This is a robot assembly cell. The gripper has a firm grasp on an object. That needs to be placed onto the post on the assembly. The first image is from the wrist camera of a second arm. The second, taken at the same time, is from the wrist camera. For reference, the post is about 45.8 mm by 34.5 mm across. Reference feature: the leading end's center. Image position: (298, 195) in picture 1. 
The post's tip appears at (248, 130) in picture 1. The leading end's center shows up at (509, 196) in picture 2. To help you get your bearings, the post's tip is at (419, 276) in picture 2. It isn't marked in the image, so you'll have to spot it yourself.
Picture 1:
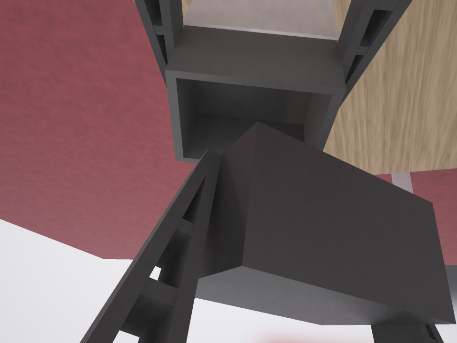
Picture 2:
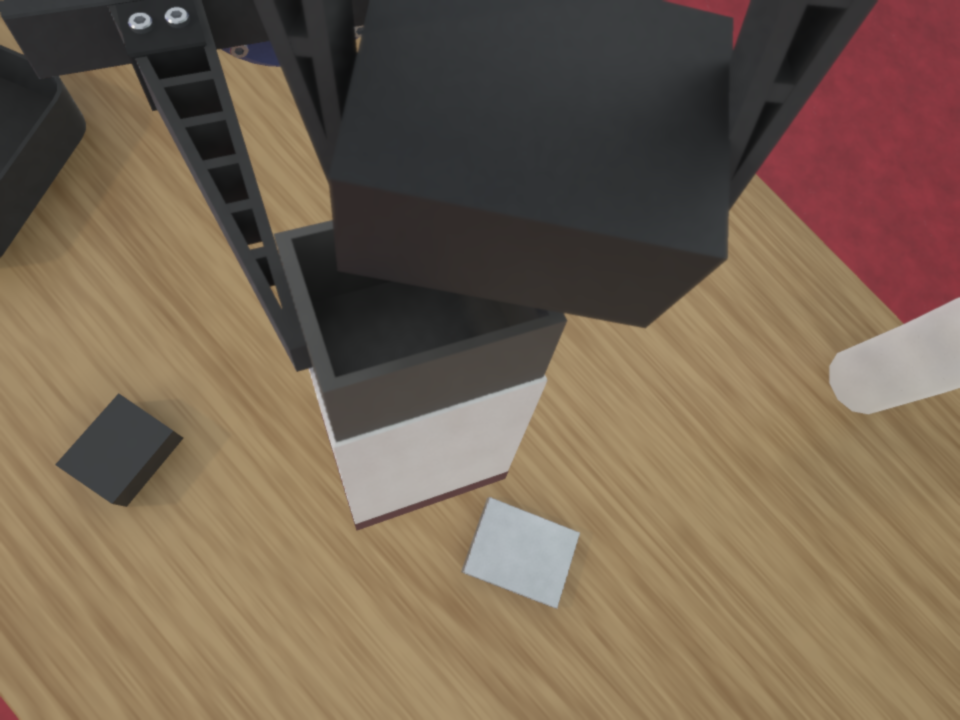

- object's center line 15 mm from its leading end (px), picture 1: (296, 253)
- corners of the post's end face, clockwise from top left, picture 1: (164, 69), (346, 89), (312, 177), (175, 160)
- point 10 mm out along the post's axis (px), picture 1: (245, 155)
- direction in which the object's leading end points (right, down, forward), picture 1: [0.13, -0.86, 0.49]
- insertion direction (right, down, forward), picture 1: [0.12, -0.75, 0.65]
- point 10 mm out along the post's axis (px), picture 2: (420, 244)
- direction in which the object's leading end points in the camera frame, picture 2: [-0.16, 0.28, 0.95]
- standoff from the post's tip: 20 mm
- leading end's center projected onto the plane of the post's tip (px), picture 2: (495, 265)
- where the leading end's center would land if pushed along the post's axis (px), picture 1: (296, 140)

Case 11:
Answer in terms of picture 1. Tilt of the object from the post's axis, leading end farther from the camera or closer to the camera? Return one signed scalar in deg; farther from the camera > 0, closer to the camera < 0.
-11

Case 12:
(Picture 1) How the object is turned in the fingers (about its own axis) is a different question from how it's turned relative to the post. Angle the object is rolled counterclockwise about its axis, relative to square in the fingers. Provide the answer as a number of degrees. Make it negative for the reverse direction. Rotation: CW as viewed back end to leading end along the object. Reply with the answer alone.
-1

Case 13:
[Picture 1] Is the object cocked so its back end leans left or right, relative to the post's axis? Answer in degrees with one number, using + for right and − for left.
-1

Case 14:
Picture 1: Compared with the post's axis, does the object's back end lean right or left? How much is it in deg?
1° left

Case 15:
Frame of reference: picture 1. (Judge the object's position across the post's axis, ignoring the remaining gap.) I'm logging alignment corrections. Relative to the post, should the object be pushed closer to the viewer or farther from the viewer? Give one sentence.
It should be pushed closer to the viewer.

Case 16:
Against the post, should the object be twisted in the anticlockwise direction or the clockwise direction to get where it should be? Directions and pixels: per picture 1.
anticlockwise

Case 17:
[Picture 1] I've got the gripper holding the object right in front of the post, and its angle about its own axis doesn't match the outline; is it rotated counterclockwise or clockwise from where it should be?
It's rotated 27° clockwise from where it should be.
